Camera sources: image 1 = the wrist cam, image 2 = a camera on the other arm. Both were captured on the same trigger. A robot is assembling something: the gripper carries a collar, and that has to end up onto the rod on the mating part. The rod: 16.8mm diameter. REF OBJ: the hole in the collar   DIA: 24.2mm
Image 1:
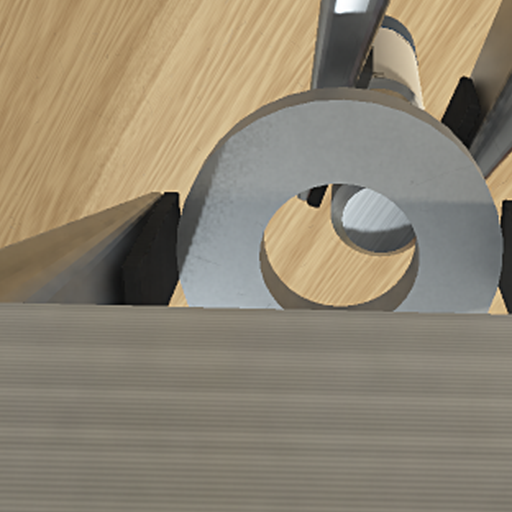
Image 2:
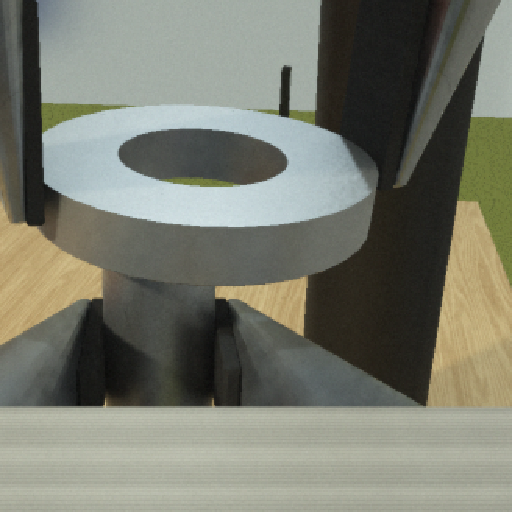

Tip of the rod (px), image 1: (381, 219)
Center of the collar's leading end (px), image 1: (339, 238)
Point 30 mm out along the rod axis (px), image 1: (386, 334)
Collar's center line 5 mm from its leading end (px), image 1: (339, 250)
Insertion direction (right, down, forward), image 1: [0.02, -0.50, 0.87]
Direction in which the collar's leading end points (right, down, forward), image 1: [0.01, -0.36, 0.93]
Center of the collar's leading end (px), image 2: (198, 207)
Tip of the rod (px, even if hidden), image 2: (158, 240)
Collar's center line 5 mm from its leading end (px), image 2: (201, 176)
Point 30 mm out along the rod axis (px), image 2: (158, 22)
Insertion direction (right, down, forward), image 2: [0.00, 0.93, 0.36]
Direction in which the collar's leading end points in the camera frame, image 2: [-0.04, 0.87, 0.50]
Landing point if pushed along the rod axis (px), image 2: (198, 233)
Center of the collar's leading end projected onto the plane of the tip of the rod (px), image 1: (340, 225)
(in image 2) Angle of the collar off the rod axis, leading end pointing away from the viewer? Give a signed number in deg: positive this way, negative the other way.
9
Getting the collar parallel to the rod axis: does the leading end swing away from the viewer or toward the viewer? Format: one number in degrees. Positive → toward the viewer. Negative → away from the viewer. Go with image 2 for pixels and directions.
9
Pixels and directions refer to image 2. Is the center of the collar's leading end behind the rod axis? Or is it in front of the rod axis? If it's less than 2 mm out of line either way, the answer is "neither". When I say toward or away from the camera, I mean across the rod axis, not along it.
Behind
